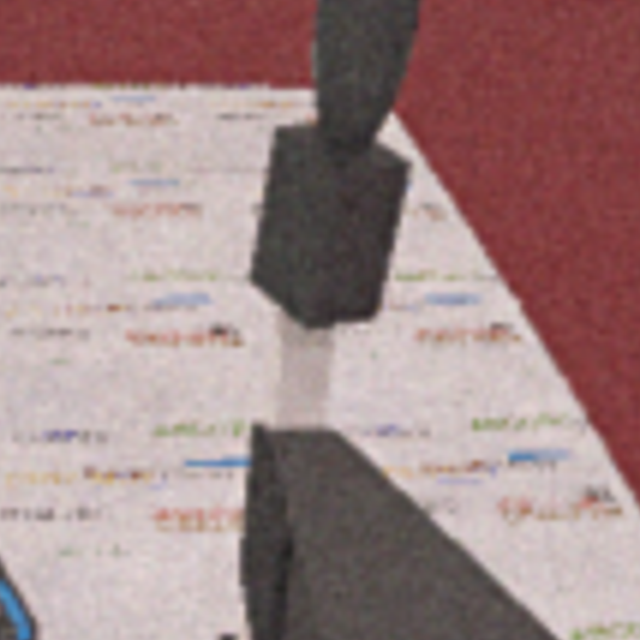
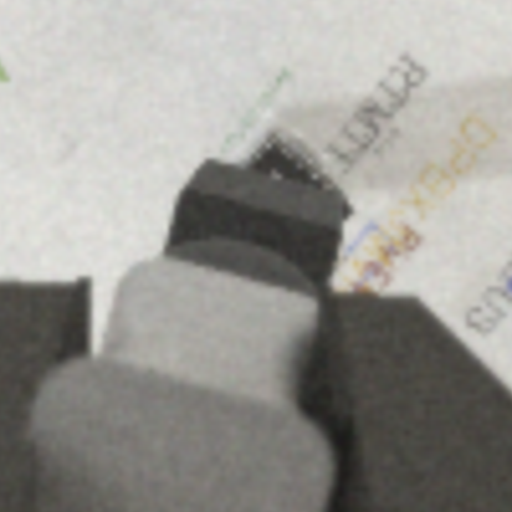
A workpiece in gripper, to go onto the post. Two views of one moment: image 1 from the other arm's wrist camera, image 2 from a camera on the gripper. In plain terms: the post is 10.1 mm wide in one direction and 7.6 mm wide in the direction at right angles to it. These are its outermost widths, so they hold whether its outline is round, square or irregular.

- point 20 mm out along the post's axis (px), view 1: (315, 204)

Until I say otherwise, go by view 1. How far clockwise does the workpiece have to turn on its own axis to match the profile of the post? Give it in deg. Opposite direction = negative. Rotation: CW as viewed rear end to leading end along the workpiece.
24

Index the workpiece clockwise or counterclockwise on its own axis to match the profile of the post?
clockwise
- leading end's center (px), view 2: (258, 233)
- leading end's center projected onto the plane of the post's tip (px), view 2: (258, 227)
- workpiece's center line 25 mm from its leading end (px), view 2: (242, 277)

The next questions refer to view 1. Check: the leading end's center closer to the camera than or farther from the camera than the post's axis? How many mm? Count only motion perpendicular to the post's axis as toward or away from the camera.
5 mm closer

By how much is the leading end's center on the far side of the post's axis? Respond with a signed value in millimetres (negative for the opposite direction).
-5

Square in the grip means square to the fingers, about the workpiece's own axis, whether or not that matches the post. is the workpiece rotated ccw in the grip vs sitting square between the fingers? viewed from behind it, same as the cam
no

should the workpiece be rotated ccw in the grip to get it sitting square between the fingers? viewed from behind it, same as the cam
yes
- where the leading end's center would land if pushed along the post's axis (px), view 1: (307, 345)
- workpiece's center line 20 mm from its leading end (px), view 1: (338, 170)
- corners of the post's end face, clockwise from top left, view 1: (272, 312), (321, 312), (334, 346), (283, 346)
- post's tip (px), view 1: (303, 328)
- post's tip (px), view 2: (290, 255)

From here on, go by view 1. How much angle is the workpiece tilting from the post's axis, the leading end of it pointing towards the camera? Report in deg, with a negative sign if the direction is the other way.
2

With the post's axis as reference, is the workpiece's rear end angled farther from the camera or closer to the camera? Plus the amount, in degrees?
2° farther
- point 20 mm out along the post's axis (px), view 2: (293, 276)
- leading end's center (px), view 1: (312, 300)
